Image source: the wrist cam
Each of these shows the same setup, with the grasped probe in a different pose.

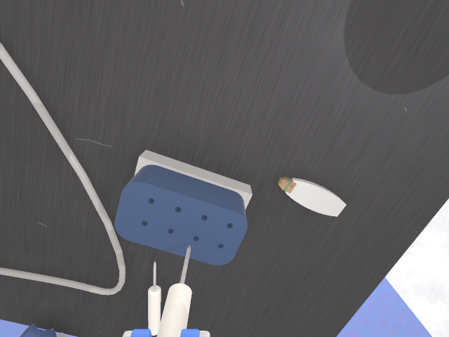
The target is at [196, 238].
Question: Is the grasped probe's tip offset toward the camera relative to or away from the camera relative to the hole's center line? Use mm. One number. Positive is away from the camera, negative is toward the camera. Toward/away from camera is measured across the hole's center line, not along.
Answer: 3.9

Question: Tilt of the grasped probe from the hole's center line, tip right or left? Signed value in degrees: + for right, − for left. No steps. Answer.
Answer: 0.0
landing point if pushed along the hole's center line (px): [190, 243]

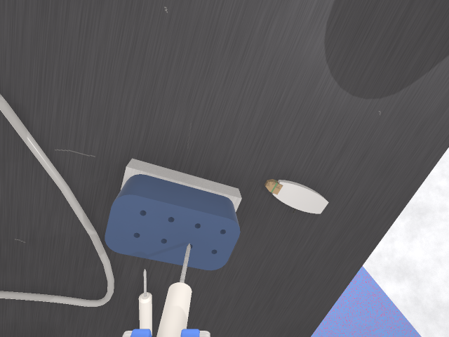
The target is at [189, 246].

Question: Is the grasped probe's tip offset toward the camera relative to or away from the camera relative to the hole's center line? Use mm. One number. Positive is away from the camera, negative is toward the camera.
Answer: -3.5

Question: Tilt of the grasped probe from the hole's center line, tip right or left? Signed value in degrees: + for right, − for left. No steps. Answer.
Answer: 6.0
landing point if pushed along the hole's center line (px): [189, 242]

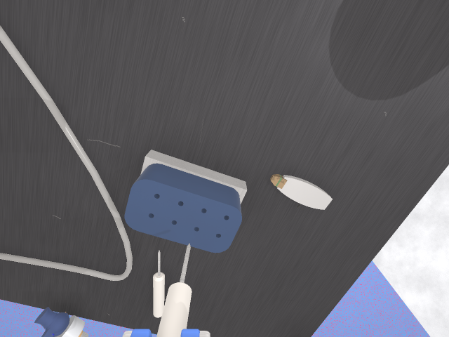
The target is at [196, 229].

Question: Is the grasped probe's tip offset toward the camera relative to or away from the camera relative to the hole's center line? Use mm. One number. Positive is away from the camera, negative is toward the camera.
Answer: -4.6

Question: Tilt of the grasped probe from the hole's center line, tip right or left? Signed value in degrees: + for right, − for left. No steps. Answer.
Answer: 0.0
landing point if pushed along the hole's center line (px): [193, 223]

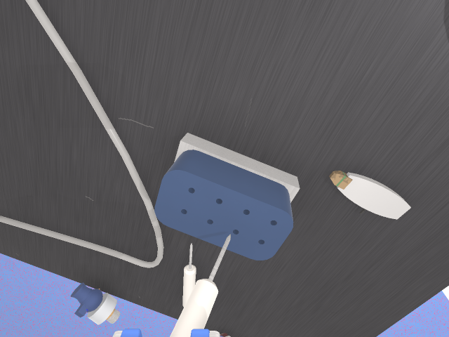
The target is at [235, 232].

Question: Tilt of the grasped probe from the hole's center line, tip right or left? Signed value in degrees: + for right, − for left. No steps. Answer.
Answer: 10.6
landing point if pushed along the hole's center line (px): [231, 231]

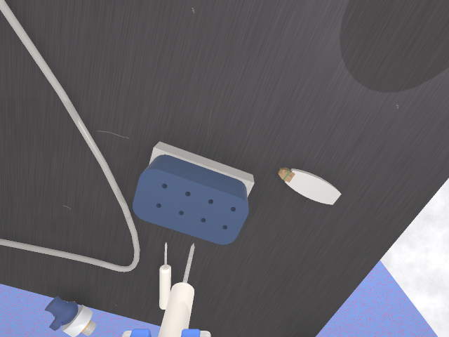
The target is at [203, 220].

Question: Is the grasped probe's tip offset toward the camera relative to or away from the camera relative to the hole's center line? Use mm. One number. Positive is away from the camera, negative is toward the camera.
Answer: 0.9

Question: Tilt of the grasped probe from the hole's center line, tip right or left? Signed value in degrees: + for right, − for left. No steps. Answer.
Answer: 0.0
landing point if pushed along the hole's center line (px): [198, 220]

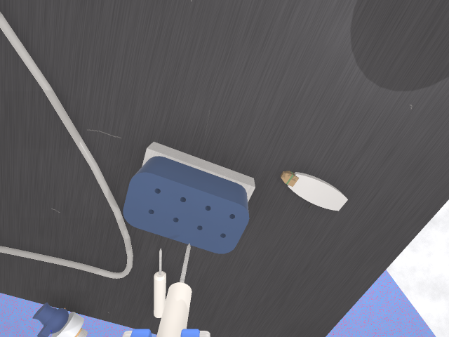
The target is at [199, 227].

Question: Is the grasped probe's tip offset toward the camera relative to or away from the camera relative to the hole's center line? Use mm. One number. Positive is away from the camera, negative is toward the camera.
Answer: 4.3

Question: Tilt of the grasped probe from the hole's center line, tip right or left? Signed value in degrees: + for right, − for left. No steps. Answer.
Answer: -1.9
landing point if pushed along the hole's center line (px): [192, 231]

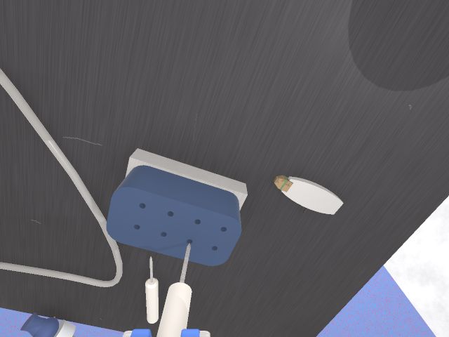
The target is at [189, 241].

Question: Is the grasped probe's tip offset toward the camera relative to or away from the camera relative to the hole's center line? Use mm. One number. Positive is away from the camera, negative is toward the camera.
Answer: 1.1

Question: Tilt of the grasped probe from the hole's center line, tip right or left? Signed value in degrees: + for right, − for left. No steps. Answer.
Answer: 0.7
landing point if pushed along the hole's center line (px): [189, 242]

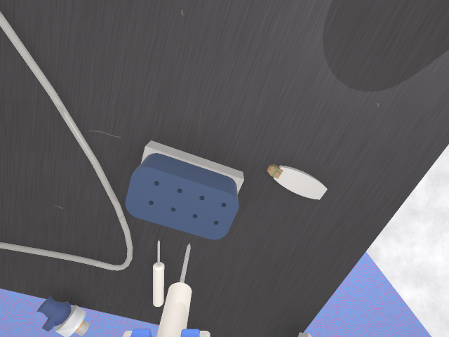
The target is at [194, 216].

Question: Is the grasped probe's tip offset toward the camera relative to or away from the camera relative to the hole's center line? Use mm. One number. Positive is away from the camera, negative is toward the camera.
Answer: 0.0

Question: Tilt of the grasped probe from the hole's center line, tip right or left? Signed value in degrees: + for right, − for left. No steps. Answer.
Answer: 0.0
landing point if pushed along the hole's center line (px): [194, 216]
